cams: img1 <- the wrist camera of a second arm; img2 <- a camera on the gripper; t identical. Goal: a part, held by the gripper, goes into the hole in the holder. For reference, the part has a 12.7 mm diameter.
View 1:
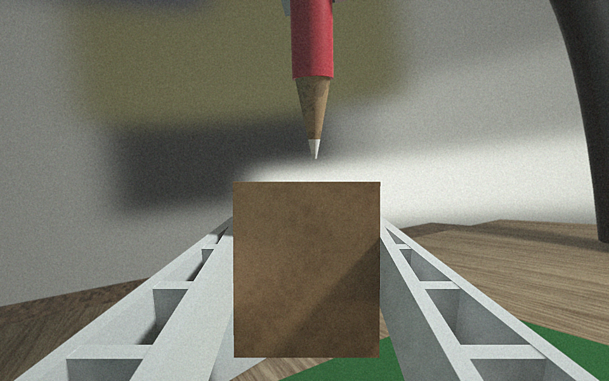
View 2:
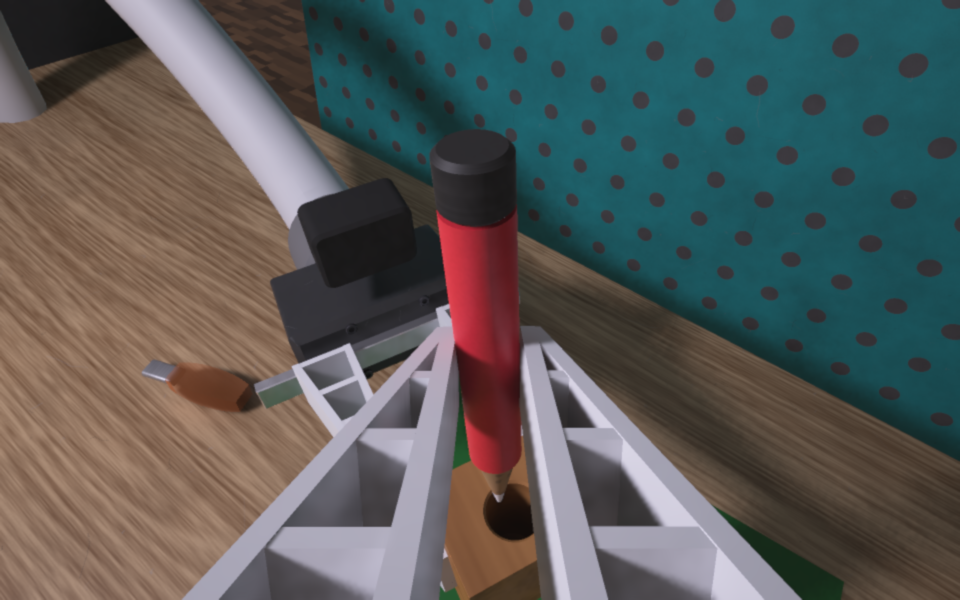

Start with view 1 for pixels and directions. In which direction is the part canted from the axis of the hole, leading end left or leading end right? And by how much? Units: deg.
Right, 1°
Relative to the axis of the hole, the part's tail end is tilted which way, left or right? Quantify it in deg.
Left, 1°
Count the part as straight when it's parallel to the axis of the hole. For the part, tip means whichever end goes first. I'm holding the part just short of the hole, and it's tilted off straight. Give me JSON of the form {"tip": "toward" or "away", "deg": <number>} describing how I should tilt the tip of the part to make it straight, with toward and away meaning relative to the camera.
{"tip": "toward", "deg": 7}
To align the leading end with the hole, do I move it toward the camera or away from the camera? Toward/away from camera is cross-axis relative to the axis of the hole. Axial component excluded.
Away
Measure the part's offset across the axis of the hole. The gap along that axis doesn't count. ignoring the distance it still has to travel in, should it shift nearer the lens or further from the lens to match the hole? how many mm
further from the lens, 2.0 mm
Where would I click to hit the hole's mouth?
[303, 181]
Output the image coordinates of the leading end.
[314, 158]
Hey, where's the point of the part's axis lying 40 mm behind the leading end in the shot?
[311, 25]
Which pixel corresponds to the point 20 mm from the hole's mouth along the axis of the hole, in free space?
[303, 119]
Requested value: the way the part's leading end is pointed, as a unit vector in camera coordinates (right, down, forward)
[0.02, 0.99, 0.15]
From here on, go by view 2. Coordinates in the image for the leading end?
[499, 499]
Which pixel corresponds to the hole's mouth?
[514, 510]
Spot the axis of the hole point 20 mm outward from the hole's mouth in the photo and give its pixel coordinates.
[515, 481]
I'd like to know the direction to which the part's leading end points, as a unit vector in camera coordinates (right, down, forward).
[0.06, 0.73, 0.68]
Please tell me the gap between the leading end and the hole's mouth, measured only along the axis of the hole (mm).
7.2 mm
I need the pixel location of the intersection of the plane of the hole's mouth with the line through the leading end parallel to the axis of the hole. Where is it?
[499, 509]
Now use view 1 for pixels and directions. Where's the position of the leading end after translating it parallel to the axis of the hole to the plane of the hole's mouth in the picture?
[314, 181]
